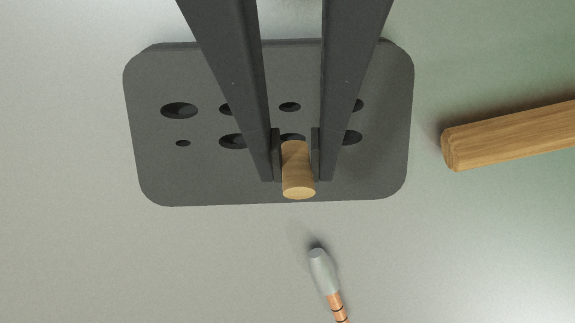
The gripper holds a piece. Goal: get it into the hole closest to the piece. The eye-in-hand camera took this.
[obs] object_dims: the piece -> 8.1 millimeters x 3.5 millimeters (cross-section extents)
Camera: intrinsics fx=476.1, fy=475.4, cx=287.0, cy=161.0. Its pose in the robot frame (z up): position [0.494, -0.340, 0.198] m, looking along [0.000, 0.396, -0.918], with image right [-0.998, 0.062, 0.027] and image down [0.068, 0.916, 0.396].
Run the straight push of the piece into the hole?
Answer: Yes. It's lined up and straight, so push it straight in.
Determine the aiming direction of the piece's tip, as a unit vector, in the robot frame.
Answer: [0.00, 0.00, -1.00]
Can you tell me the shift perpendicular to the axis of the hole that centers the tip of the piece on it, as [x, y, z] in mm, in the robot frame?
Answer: [0.1, 0.1, 0.0]
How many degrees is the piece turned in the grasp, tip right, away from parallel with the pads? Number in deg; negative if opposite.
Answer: -3
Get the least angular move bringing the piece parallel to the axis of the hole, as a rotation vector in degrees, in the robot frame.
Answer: [0, 0, 0]
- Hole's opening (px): (289, 107)
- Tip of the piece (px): (294, 145)
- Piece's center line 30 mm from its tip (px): (298, 188)
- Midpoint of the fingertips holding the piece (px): (296, 171)
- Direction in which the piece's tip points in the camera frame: [-0.02, -0.40, 0.92]
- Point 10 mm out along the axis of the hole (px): (290, 115)
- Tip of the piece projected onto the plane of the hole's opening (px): (290, 106)
